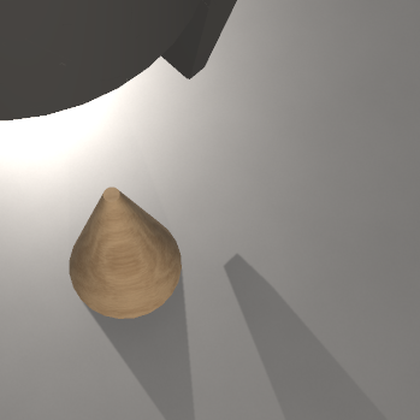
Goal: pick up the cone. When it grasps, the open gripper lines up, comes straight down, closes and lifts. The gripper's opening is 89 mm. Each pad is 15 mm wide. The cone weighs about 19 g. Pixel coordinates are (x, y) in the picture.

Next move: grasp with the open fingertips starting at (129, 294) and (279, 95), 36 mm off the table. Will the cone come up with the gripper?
No.
